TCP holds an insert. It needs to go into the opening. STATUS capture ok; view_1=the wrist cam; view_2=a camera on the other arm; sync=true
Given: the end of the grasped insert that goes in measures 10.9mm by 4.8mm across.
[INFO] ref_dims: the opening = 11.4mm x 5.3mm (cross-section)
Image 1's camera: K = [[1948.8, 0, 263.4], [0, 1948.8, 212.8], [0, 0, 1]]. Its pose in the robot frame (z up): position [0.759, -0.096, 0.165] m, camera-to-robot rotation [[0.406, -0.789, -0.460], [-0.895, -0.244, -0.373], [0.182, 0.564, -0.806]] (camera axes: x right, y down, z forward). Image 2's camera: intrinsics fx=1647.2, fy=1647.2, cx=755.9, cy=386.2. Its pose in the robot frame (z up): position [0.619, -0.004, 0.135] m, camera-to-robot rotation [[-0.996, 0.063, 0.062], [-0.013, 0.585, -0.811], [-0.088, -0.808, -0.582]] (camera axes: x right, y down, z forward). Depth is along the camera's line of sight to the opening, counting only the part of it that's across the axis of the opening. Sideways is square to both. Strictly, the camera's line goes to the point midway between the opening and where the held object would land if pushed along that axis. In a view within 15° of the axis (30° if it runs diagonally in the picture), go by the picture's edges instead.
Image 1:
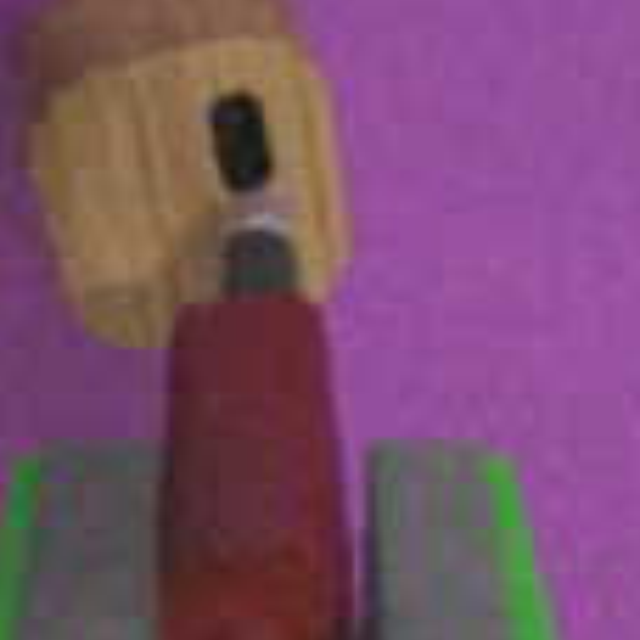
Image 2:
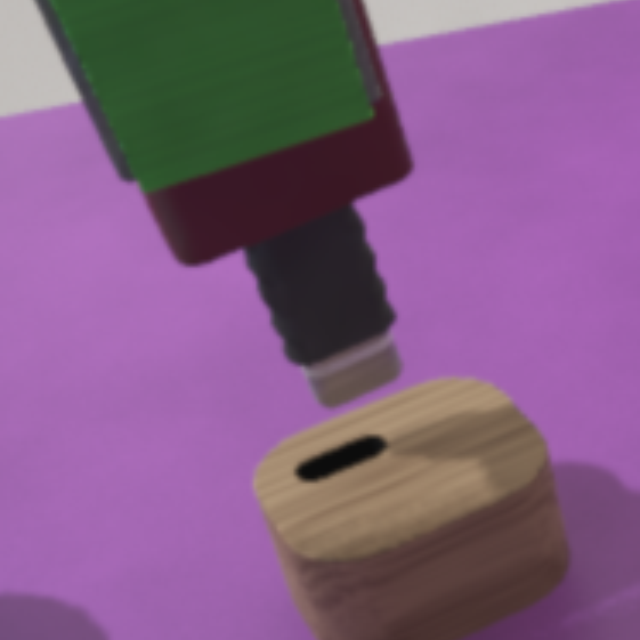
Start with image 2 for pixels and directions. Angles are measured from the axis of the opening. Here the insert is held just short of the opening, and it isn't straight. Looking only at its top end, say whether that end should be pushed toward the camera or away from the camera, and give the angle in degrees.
Away from the camera, 11°

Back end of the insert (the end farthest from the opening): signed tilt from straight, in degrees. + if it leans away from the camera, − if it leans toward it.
-11°

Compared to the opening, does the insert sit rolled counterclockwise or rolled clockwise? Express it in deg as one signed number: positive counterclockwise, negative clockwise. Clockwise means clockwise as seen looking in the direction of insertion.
-3

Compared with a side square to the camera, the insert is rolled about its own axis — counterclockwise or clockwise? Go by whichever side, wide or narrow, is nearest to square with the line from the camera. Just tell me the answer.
Counterclockwise

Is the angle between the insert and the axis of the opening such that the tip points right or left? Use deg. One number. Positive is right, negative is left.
4

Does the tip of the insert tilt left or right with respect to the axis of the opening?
Right
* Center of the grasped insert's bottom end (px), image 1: (264, 240)
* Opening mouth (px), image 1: (240, 143)
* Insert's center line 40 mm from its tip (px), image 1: (264, 533)
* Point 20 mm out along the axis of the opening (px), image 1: (282, 272)
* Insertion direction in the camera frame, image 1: [-0.18, -0.56, 0.81]
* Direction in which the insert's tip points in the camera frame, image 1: [0.00, -0.51, 0.86]
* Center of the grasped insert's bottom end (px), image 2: (359, 382)
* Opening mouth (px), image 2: (341, 458)
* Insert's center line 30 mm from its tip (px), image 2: (284, 187)
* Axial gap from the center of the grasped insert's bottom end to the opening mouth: 9.2 mm
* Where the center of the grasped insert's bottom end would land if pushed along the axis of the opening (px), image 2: (376, 444)
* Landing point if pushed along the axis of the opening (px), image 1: (246, 183)
